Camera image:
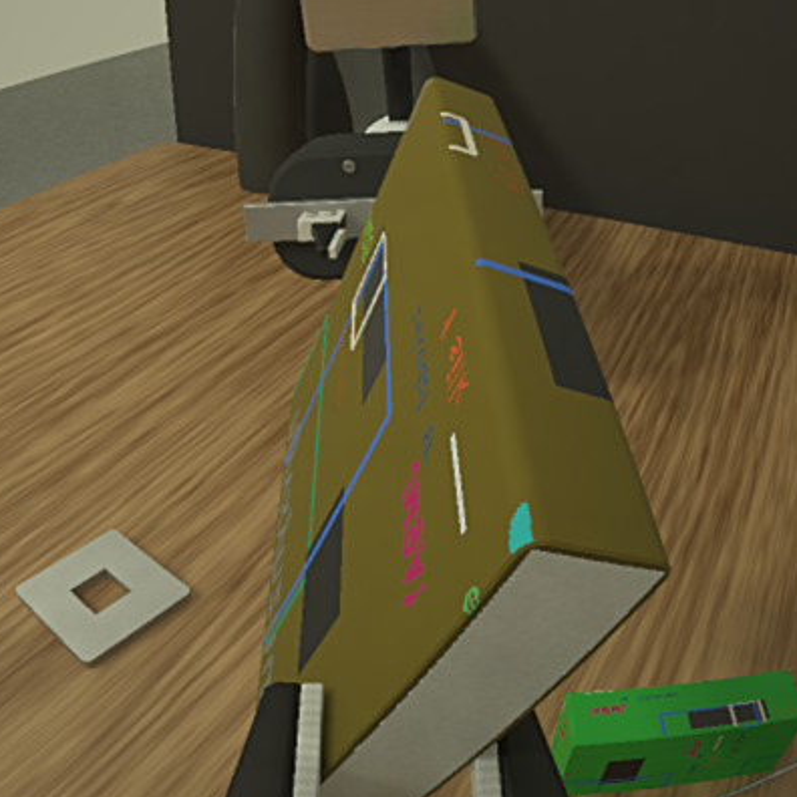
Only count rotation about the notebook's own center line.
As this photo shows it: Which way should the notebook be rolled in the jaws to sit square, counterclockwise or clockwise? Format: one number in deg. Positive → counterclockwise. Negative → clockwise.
20

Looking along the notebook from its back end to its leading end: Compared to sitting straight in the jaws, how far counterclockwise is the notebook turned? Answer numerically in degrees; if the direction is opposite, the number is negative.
-20
